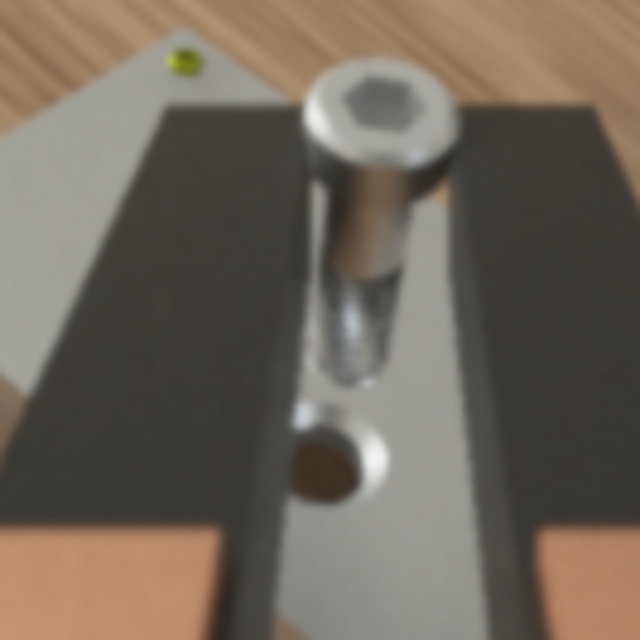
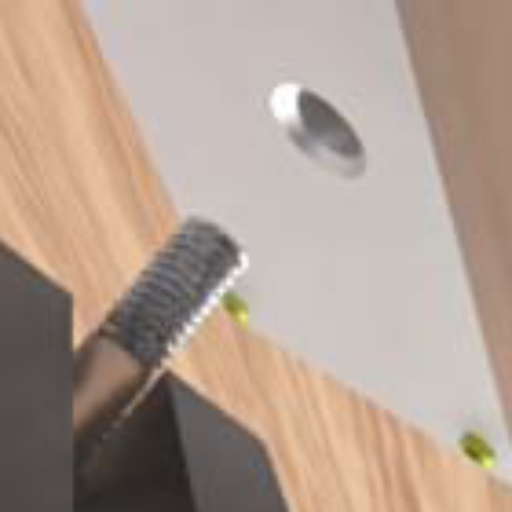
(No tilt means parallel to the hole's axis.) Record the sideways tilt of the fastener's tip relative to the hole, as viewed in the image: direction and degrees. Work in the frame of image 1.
Right, 5°
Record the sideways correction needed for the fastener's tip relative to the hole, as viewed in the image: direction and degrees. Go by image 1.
Left, 5°
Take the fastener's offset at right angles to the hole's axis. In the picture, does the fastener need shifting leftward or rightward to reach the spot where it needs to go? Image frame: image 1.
It needs shifting rightward.
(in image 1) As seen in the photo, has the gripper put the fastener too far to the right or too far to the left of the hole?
It has put it too far to the left.
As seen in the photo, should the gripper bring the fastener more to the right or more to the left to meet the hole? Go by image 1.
It should bring it more to the right.
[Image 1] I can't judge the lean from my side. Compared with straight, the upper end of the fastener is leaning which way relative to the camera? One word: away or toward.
toward
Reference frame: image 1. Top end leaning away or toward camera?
toward
